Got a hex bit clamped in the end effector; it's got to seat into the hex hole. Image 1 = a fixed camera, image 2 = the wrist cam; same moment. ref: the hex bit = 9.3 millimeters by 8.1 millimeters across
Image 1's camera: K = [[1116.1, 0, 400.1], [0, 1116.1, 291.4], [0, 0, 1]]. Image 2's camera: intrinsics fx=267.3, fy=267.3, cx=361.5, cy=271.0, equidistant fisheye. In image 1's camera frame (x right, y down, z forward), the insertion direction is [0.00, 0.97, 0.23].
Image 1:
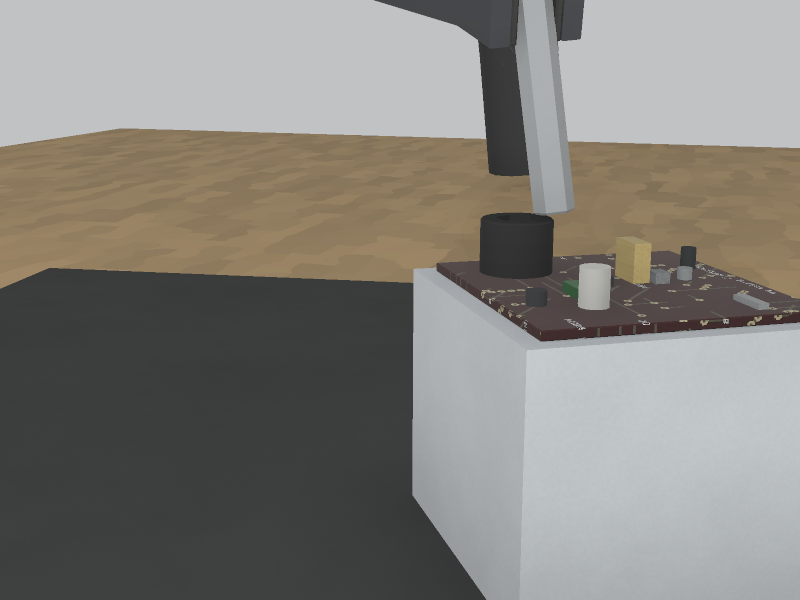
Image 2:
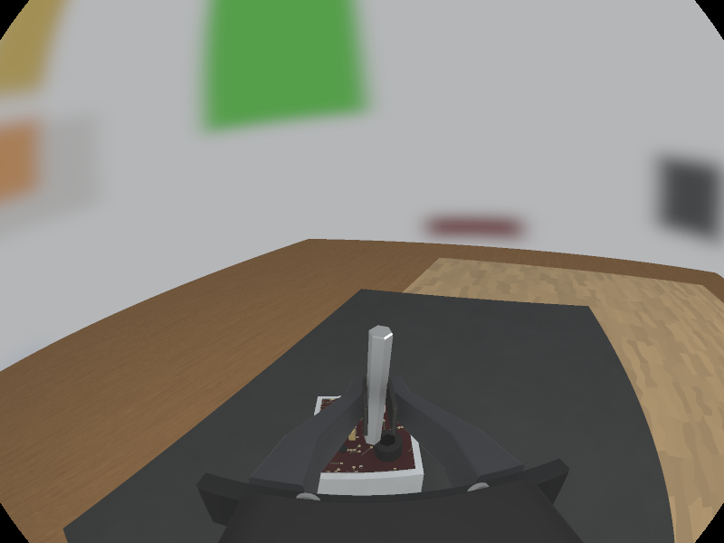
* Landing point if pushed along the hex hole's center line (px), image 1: [554, 217]
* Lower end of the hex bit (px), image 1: [554, 212]
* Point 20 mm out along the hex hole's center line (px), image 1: [519, 128]

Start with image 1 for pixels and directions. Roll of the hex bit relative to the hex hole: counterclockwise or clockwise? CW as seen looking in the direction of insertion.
Counterclockwise

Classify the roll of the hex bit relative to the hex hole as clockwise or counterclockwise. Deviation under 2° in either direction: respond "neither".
Counterclockwise
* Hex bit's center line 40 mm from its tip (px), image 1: [534, 32]
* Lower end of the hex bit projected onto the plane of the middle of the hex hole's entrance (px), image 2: [372, 439]

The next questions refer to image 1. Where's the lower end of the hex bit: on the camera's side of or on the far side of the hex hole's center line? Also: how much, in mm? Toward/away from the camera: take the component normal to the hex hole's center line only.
Far side, 2.5 mm

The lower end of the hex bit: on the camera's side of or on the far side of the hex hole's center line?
Far side

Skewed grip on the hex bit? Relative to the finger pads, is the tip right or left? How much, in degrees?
Right, 1°
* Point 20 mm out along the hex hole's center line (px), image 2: [386, 418]

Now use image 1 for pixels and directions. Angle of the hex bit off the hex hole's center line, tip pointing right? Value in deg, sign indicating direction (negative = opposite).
8
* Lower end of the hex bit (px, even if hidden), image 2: [372, 439]

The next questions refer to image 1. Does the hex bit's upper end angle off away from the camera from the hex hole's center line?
Yes
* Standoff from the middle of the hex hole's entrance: 1.0 mm
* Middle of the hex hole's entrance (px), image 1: [517, 217]
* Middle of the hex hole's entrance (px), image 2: [387, 440]

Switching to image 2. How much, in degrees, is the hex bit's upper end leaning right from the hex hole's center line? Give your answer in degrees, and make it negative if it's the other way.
6

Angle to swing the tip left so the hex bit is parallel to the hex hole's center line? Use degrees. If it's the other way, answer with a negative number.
-6
